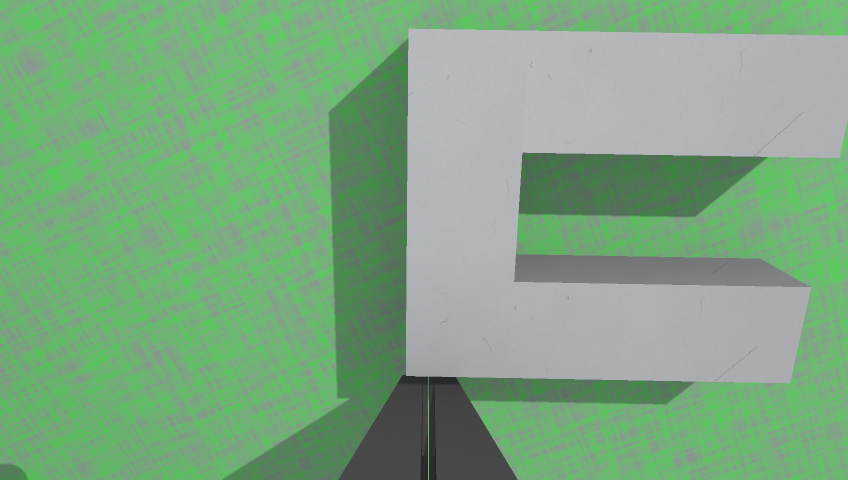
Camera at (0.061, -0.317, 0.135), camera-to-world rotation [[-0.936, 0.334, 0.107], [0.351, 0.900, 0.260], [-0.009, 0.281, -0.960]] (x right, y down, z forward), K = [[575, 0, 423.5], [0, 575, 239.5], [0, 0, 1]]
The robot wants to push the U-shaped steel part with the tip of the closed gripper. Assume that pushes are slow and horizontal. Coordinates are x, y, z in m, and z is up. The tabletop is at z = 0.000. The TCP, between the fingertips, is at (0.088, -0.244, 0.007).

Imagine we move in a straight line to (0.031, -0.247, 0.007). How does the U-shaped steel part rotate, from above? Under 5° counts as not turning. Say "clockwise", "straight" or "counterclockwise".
counterclockwise

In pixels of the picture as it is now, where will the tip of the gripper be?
(646, 308)

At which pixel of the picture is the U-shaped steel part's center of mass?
(582, 209)
